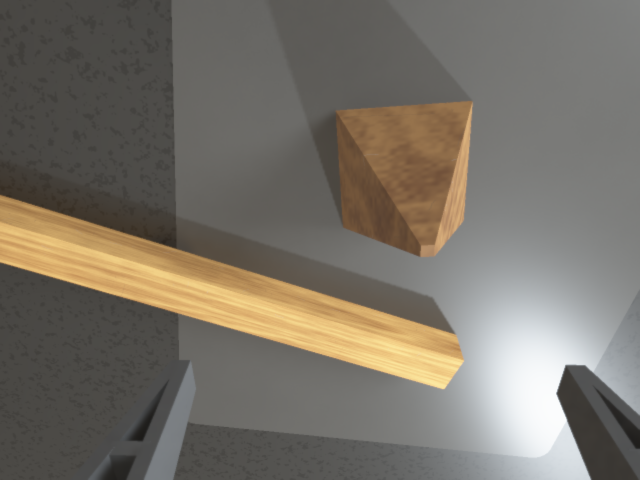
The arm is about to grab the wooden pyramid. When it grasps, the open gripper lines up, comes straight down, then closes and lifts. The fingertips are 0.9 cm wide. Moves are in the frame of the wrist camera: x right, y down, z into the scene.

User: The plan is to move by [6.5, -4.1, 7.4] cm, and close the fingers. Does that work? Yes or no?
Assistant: No
